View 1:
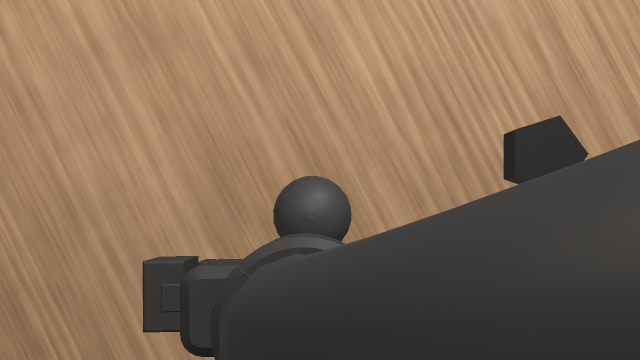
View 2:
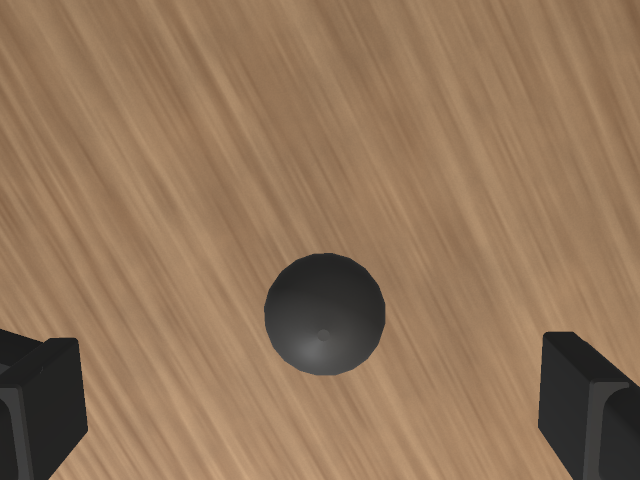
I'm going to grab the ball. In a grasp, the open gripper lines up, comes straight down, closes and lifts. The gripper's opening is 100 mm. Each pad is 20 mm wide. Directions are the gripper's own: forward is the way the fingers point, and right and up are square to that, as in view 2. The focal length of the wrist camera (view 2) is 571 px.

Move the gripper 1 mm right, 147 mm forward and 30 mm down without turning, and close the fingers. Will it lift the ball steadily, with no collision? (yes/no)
yes

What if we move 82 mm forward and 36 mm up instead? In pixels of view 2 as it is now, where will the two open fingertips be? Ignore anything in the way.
(174, 186) and (462, 180)

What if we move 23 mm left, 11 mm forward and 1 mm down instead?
(9, 369) and (423, 365)
